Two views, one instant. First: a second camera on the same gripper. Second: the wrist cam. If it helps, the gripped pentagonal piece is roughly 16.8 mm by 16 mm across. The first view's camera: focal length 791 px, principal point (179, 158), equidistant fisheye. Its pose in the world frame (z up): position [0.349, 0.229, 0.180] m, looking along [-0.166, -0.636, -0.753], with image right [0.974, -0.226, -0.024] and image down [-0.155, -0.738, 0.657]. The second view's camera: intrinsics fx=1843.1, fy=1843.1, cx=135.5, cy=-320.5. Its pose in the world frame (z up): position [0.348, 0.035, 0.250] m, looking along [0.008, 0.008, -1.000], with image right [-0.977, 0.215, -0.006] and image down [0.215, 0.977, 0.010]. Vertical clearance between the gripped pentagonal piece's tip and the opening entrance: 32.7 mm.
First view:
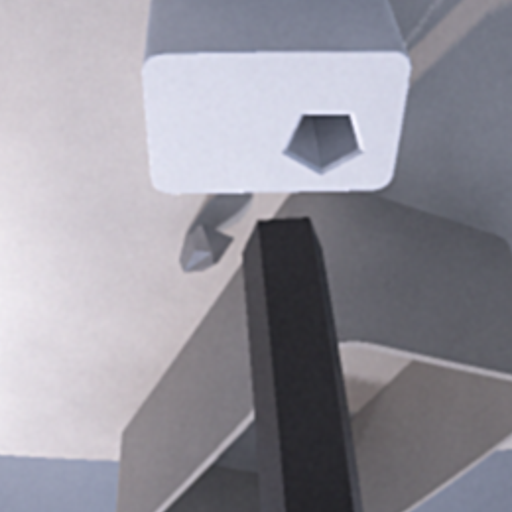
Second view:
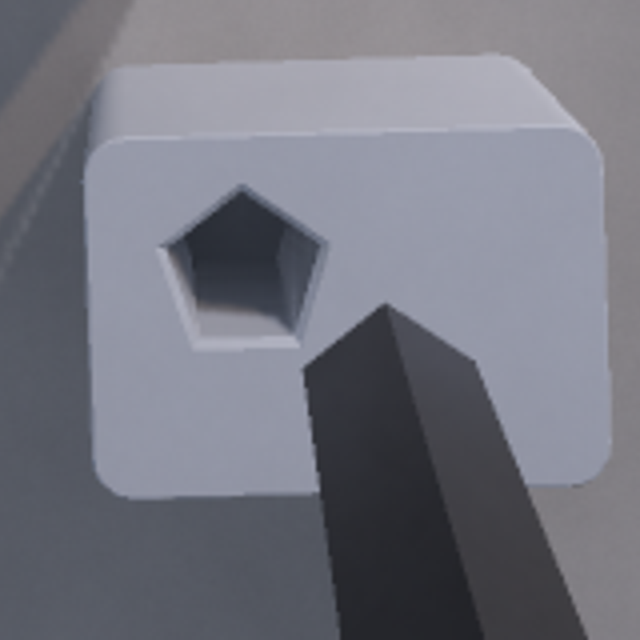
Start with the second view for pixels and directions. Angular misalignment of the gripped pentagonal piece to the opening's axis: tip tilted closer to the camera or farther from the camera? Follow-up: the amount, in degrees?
Farther, 2 degrees
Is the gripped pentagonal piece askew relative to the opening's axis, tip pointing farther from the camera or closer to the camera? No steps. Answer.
Farther
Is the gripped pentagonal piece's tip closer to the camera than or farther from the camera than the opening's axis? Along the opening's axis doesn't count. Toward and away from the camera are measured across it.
Farther
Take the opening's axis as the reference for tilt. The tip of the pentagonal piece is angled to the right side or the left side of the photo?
It is angled to the right side.
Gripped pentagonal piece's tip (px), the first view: (282, 242)
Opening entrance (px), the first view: (324, 142)
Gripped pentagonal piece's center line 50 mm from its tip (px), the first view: (309, 465)
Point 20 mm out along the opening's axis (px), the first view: (334, 201)
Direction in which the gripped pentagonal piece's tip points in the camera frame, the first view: [-0.01, -0.67, 0.74]
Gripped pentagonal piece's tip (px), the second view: (390, 392)
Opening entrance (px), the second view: (244, 274)
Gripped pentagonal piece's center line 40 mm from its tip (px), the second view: (442, 589)
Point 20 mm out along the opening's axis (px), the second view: (254, 338)
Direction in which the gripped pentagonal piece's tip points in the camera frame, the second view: [0.04, 0.01, 1.00]
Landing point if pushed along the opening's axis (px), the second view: (352, 280)
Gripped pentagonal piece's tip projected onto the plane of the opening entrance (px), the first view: (272, 139)
